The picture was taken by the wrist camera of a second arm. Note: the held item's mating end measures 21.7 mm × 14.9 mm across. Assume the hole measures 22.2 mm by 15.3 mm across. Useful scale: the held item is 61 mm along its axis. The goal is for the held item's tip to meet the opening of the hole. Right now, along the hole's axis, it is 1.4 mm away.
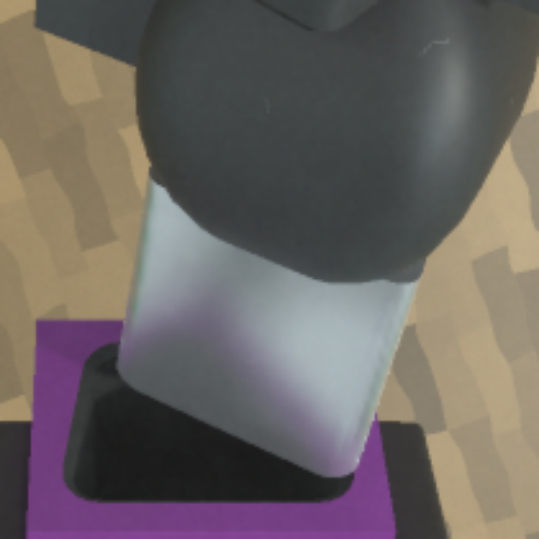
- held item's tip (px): (258,378)
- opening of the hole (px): (204,418)
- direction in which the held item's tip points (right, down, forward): [-0.11, 0.76, 0.64]
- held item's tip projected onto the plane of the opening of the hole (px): (257,388)
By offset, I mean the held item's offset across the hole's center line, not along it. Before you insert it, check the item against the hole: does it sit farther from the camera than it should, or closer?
Farther
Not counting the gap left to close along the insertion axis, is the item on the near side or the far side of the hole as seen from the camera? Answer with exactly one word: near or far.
far
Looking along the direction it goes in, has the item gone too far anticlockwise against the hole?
No
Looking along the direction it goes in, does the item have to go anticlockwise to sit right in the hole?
Yes
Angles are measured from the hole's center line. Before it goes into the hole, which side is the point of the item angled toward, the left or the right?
It's angled toward the left.
